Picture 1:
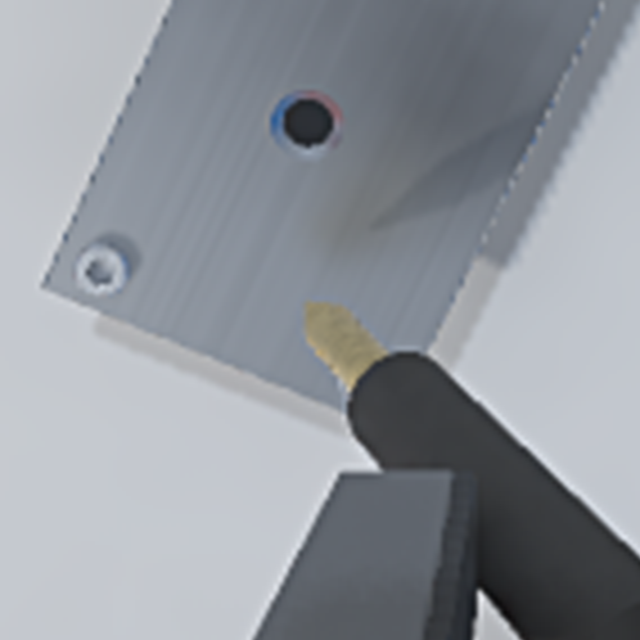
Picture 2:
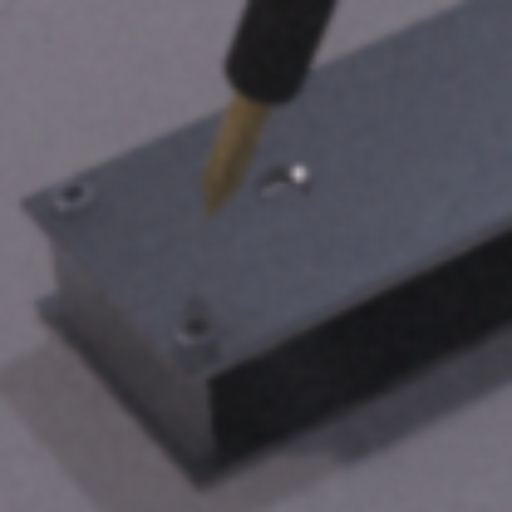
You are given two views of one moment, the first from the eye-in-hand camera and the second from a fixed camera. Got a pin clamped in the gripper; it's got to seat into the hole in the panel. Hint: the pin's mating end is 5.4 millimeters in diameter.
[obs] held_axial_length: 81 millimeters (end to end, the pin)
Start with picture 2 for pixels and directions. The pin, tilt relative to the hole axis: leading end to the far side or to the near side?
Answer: far side

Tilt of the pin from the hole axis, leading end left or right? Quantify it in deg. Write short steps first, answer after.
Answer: Leading end at (207, 216)
30 mm back along its center line: (263, 74)
If it were straight, that would be at (190, 40)
The difference has a component of 70.2 px right
At about 7.98 px/mm, that's 70.2 / 7.98 = 8.8 mm
Its rear end leans asin(8.8 / 30) = 17° that way, so its leading end points left
Answer: left, 17°

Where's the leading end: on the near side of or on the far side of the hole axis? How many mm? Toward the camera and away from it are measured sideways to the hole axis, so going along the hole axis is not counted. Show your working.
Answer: Picture 2: leading end at (207, 216), hole at (282, 185)
Picture 1: leading end at (307, 303), hole at (307, 125)
Let g be the gap along the axis, d the offset away from picture 2's camera, and s the offset to the right in picture 2
s ≈ -10.4 mm
In picture 2 it looks -3.4 mm out along the axis: 0.75 g + 0.66 d + 0.01 s = -3.4
In picture 1 it looks 19.2 mm out along the axis: 0.26 g - 0.6 d - 0.76 s = 19.2
Solving: g = 8.8 mm, d = -15.0 mm
Answer: near side, 15.0 mm
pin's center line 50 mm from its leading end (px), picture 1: (480, 490)
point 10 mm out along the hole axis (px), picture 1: (301, 148)
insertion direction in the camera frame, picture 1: [-0.10, -0.22, 0.97]
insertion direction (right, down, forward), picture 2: [-0.02, 0.77, 0.64]
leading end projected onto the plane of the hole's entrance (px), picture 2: (212, 264)
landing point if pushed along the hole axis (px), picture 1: (312, 277)
